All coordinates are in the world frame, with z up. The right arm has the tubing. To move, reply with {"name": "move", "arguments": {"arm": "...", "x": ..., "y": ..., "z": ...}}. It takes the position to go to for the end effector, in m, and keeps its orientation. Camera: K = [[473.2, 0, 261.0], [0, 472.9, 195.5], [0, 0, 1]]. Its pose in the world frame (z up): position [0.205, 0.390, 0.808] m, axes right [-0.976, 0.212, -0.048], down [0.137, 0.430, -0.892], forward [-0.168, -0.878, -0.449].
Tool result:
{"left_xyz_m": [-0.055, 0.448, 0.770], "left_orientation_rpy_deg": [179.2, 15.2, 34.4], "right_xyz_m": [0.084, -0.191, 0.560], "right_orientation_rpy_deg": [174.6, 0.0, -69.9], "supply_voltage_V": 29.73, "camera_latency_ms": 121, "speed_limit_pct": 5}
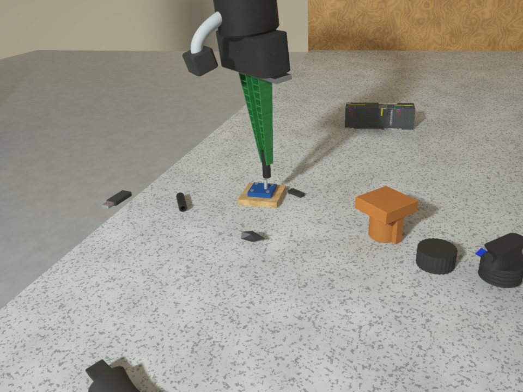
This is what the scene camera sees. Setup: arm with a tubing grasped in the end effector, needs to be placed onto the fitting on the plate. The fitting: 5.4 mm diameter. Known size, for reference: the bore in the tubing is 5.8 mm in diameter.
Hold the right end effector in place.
{"name": "move", "arguments": {"arm": "right", "x": 0.084, "y": -0.191, "z": 0.560}}
